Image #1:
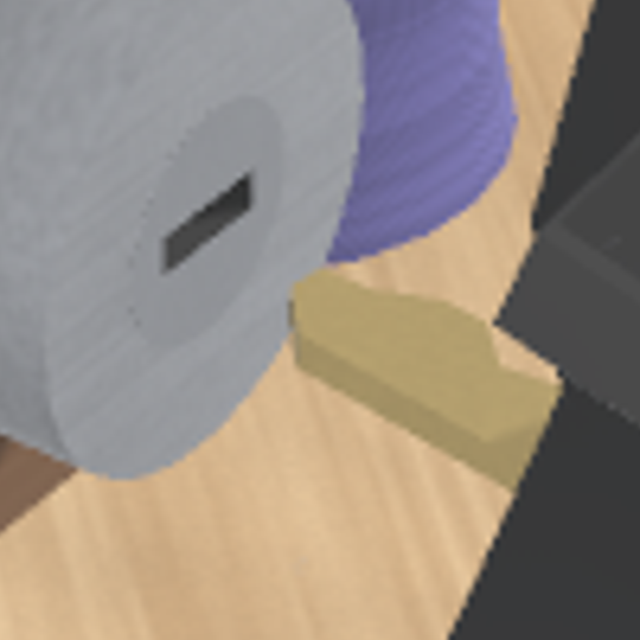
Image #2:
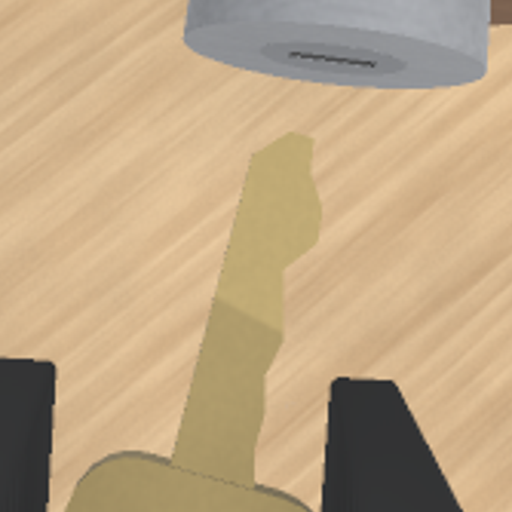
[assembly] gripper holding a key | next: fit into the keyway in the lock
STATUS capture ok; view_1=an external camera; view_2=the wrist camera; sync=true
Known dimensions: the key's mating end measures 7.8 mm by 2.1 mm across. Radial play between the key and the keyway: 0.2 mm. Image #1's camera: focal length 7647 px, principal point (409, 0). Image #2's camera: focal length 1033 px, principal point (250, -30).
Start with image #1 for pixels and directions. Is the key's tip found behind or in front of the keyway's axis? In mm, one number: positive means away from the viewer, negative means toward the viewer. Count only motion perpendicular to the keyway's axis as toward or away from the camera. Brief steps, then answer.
Image #1: tip at (305, 293), keyway at (208, 221)
Image #2: tip at (300, 135), keyway at (332, 59)
Let g be the gap along the axis, d the offset away from image #1's camera, and s the offset downward in image #1
s ≈ 1.5 mm
In image #1 it looks 5.9 mm out along the axis: 0.89 g + 0.46 d = 5.9
In image #2 it looks -2.2 mm across the axis (right is positive): 0.71 d - 0.71 s = -2.2
Solving: g = 7.5 mm, d = -1.6 mm
=> -1.6
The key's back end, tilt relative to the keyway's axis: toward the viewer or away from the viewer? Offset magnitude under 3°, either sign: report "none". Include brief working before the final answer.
If it were straight, the key would be seen about 64° from end-on
It's seen about 58° from end-on
Its back end leans 64 - 58 = 6° toward the viewer, so its tip points away from the viewer
=> toward
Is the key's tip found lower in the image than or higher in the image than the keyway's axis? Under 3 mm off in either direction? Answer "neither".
neither
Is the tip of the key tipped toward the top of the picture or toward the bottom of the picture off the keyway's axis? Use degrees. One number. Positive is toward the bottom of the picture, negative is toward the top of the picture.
-6
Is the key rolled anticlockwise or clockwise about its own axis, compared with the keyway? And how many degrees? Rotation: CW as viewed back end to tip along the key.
0°
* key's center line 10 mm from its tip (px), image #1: (452, 377)
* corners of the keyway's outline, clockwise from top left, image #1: (163, 237), (254, 167), (252, 206), (162, 277)
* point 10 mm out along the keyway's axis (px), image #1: (370, 290)
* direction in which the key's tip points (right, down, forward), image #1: [-0.74, -0.40, 0.54]
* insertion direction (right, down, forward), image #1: [-0.83, -0.33, 0.45]
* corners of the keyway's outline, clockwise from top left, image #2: (290, 51), (377, 62), (373, 66), (288, 55)
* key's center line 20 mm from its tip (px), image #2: (244, 358)
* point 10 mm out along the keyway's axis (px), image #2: (321, 166)
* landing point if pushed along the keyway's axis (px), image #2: (309, 56)
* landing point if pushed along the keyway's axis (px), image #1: (184, 242)
